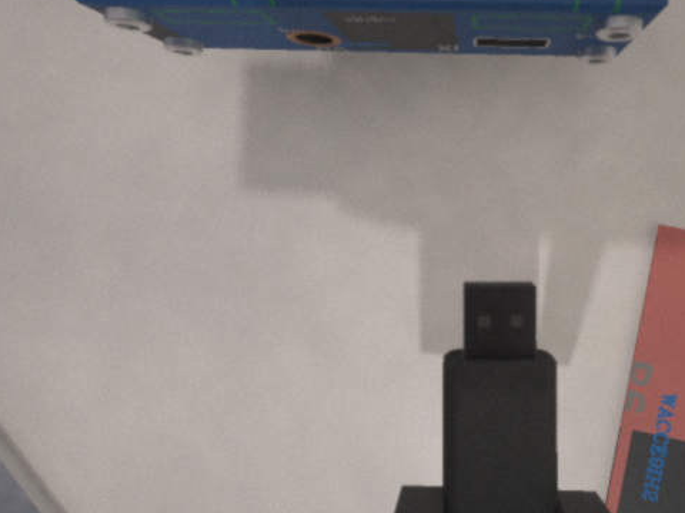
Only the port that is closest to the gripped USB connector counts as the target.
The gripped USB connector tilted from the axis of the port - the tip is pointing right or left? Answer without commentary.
Left
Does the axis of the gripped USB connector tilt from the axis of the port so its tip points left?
Yes
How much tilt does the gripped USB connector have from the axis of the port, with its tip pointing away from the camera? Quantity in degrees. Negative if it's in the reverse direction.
0
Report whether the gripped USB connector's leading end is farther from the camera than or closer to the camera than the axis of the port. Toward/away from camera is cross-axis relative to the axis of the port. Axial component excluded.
Closer
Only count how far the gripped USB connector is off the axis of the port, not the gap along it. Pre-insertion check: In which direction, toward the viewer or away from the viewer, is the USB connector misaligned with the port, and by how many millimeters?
Toward the viewer, 5.0 mm
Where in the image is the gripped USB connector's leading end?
(498, 283)
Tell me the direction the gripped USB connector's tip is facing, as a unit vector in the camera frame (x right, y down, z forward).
[0.00, -1.00, 0.01]
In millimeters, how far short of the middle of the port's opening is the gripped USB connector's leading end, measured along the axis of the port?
41.9 mm
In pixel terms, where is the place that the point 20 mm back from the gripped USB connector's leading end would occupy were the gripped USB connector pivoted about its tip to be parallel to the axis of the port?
(494, 403)
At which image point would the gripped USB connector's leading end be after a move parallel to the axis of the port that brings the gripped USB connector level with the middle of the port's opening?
(507, 34)
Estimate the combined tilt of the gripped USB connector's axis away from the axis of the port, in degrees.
2
